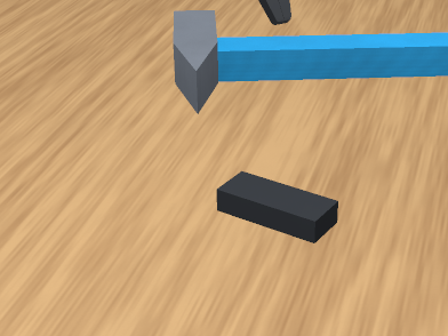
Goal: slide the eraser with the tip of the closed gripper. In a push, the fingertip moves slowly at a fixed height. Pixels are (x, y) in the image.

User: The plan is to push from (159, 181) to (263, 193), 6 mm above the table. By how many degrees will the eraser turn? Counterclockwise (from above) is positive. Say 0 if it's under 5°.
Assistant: -16
